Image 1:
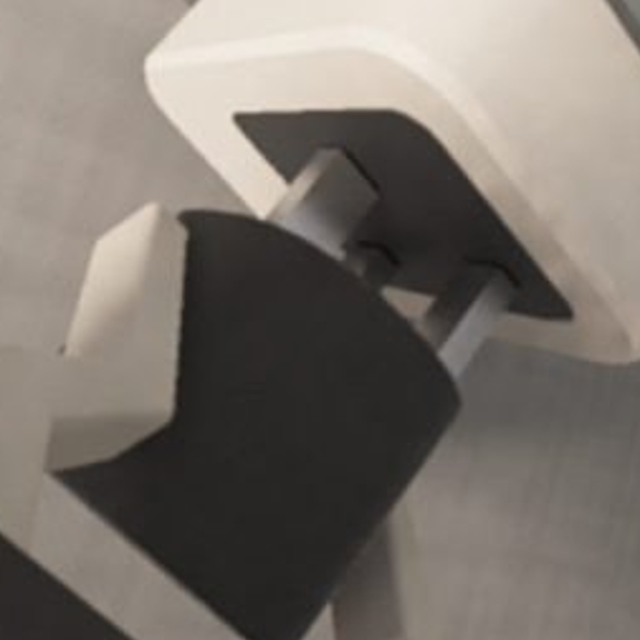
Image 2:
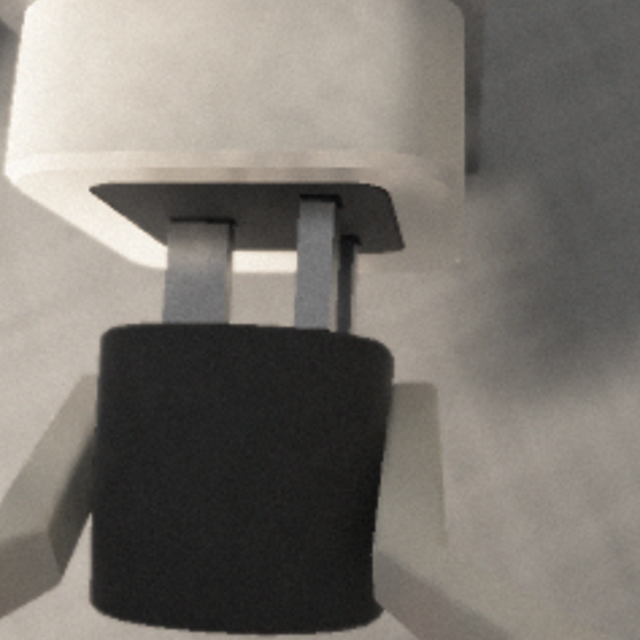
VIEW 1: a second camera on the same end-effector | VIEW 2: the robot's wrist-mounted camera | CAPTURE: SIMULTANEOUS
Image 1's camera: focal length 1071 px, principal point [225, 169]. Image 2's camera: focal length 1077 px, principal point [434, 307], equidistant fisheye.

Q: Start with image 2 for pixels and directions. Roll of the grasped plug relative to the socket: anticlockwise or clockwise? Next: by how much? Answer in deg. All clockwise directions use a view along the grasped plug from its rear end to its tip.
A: 0 deg

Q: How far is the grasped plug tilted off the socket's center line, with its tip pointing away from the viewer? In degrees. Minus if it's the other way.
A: 0

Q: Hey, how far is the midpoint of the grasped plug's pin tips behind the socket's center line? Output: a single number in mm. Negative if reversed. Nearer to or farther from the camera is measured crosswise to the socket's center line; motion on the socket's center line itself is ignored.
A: -0.1

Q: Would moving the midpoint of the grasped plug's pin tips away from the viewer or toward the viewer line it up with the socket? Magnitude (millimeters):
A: Away, 0.1 mm

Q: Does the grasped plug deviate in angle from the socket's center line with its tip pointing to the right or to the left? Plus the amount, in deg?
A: Right, 1 deg
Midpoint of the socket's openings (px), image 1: [389, 211]
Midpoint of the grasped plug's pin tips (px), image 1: [387, 212]
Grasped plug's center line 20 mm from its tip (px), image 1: [289, 337]
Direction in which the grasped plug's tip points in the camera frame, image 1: [0.62, -0.72, 0.32]
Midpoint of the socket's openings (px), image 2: [260, 222]
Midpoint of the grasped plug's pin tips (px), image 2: [259, 223]
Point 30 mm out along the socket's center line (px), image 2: [251, 457]
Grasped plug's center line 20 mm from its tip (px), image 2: [250, 379]
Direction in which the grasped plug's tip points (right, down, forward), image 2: [0.03, -0.99, 0.15]
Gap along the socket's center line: 0.3 mm
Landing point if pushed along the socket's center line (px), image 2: [259, 221]
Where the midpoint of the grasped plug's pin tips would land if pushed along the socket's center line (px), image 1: [388, 210]
